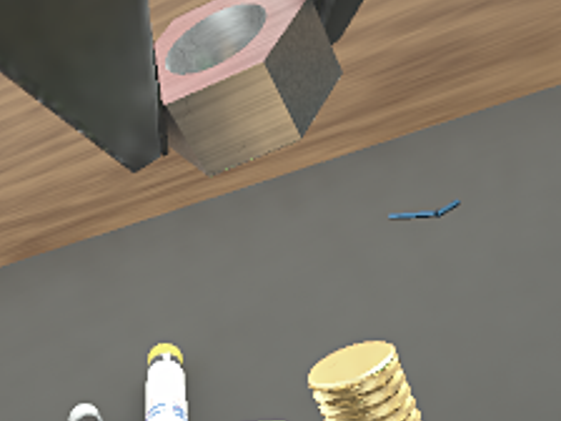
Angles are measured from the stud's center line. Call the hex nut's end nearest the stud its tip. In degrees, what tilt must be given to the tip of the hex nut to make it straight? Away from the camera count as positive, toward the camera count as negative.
-24°

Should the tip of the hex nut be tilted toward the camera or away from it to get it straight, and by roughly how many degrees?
Toward the camera, 24°

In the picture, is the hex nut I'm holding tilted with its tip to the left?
No

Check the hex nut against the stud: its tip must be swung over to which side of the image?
Left

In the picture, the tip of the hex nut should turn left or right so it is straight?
left
